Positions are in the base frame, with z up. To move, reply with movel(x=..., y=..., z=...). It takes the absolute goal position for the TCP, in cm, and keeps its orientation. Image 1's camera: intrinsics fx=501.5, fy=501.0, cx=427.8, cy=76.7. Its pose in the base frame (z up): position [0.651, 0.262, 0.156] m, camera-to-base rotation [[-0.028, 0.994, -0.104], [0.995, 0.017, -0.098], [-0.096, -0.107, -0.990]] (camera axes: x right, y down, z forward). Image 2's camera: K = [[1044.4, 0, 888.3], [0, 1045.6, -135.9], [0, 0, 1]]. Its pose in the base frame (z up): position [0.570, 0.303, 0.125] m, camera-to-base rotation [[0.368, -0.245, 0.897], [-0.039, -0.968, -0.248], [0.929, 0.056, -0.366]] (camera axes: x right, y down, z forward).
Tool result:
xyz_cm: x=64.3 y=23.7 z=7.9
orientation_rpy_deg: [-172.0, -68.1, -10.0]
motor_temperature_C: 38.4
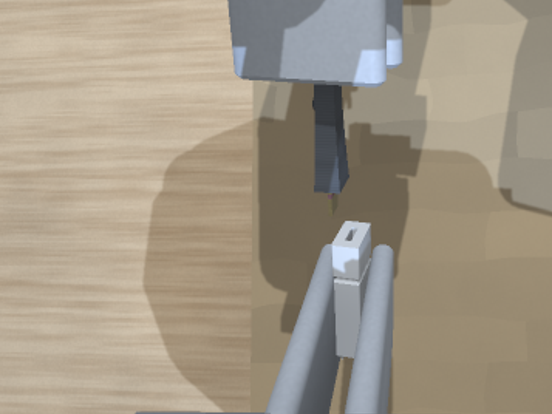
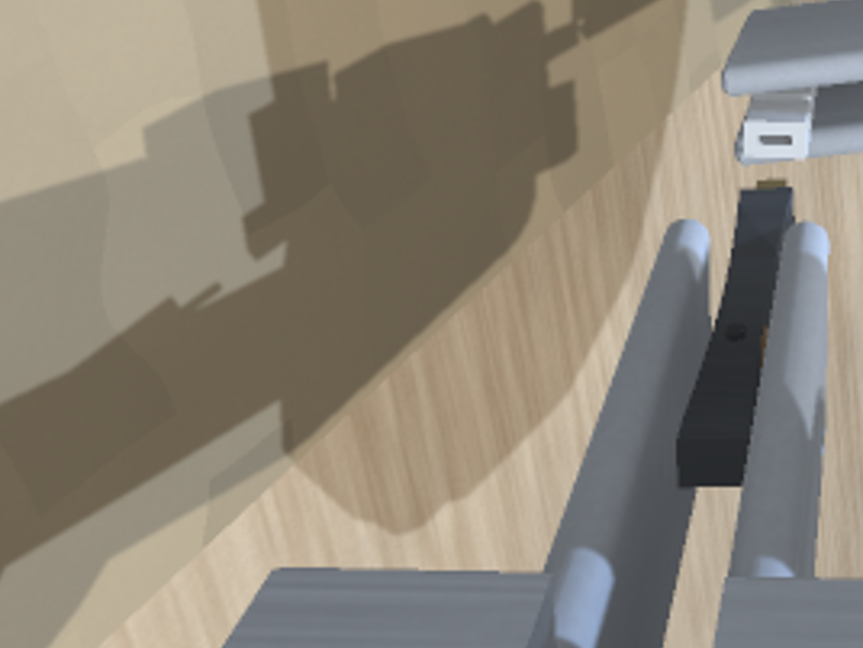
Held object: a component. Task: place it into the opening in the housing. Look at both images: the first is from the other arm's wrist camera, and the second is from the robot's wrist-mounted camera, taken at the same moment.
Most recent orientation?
[-172.0, -68.1, -10.0]
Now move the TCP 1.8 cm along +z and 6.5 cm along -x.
movel(x=57.8, y=23.7, z=9.7)
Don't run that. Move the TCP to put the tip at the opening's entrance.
movel(x=64.7, y=24.0, z=7.8)
